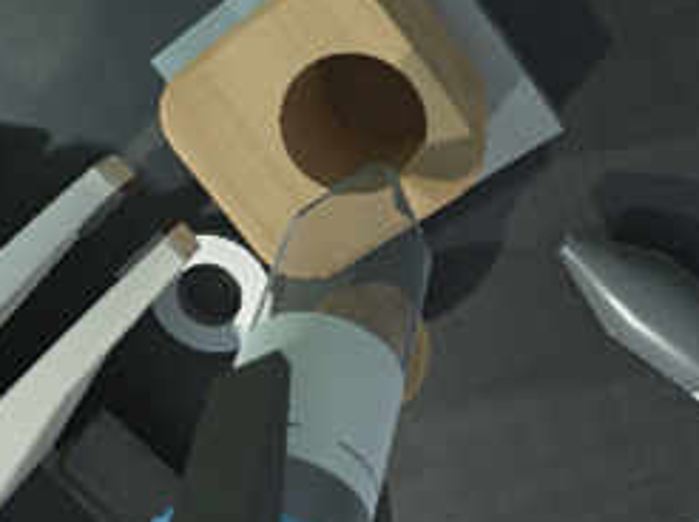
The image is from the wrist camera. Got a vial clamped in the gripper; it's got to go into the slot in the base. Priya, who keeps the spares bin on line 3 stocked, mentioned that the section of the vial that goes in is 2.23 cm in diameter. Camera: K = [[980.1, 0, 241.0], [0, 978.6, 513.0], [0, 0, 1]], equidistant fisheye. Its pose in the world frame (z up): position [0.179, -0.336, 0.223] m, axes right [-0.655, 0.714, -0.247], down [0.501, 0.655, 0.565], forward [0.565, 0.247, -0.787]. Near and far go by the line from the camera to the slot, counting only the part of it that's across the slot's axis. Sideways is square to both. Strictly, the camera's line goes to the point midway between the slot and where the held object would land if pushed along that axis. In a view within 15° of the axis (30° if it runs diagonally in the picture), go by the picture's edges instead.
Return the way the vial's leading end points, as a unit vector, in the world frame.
[-0.30, -0.22, -0.93]

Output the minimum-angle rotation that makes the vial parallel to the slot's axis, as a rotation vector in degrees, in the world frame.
[13, -17, 0]

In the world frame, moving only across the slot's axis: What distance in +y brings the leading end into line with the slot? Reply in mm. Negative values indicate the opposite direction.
-9

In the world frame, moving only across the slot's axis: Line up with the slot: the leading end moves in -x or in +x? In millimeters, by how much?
2 mm -x

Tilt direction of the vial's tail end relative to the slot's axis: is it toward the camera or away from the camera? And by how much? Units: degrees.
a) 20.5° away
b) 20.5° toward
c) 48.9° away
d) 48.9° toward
a

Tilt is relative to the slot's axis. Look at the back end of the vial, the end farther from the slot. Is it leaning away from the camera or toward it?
Away

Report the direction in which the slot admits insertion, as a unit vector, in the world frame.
[0.00, 0.00, -1.00]

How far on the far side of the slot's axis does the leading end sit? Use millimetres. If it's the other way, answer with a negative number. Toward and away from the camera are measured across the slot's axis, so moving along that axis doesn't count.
4

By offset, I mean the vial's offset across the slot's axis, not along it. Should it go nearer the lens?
Yes
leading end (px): [380, 176]
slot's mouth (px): [352, 124]
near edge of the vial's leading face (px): [388, 164]
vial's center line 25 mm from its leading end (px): [350, 275]
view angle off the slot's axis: 14.9°
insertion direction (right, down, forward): [0.25, -0.57, 0.79]
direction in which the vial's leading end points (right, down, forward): [0.27, -0.82, 0.51]
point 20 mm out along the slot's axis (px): [332, 152]

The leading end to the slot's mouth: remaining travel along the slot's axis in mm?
Hard to tell from nearly end-on: about 0 to 8 mm. A side view would settle it.
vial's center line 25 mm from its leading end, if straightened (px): [359, 221]
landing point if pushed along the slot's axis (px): [383, 169]
